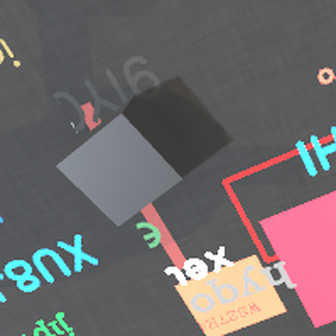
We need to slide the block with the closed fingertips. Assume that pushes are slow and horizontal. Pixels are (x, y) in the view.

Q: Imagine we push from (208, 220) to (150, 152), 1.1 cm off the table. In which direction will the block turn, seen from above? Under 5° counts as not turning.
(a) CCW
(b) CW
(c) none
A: a
